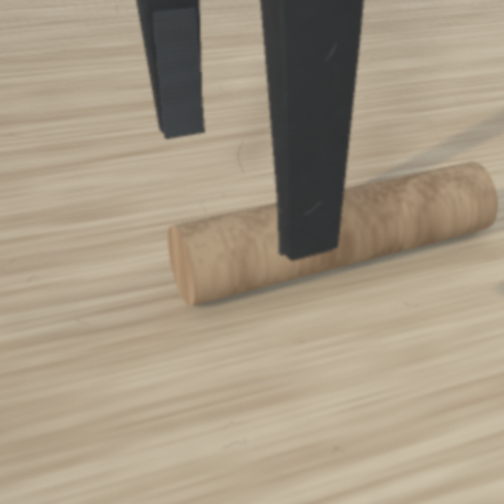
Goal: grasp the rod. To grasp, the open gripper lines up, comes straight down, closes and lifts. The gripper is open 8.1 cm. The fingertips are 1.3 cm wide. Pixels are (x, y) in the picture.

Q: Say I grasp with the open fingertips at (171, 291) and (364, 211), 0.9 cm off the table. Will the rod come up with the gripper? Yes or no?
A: No
